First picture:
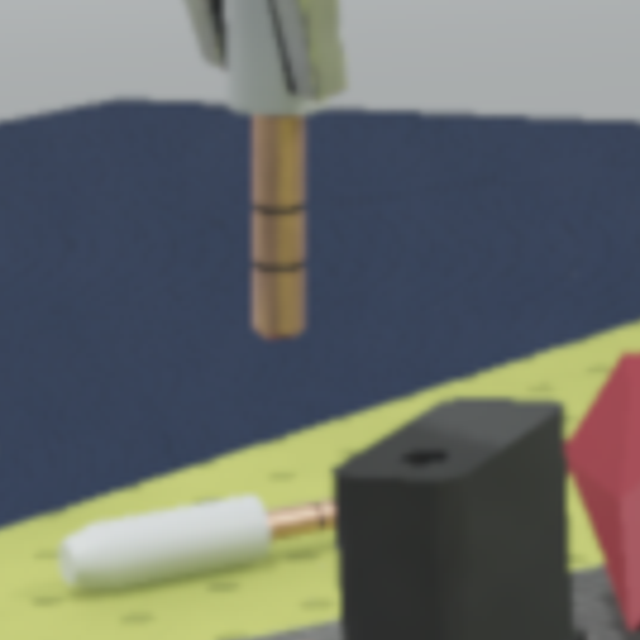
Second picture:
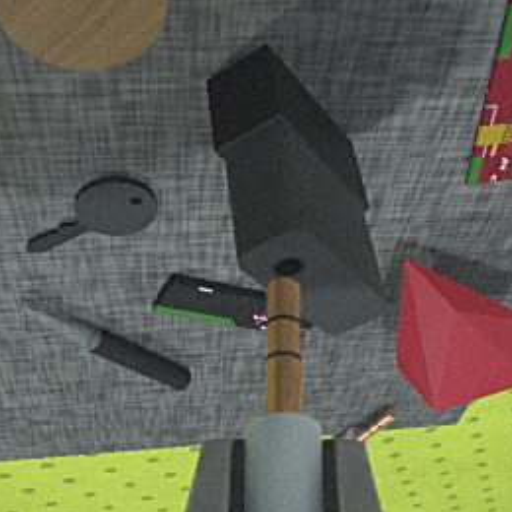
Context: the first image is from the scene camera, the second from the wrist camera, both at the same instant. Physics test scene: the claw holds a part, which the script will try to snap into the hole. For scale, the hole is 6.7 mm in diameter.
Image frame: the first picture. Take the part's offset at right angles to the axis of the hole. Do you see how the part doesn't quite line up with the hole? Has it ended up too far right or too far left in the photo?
It's ended up too far left.

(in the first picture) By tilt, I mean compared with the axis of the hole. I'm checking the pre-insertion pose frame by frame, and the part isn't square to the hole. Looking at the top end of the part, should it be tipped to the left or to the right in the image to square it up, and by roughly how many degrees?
To the left, about 3°

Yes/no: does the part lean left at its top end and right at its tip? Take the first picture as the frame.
no

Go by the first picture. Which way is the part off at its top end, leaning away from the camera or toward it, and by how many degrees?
Toward the camera, 7°

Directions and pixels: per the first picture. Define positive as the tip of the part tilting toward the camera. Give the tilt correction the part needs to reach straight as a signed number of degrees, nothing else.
7

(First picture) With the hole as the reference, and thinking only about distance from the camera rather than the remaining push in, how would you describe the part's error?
Closer to the camera than the target

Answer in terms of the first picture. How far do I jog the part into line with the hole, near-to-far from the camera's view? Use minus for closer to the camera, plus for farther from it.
+17 mm

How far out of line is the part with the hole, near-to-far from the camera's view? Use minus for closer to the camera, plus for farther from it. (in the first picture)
-17 mm
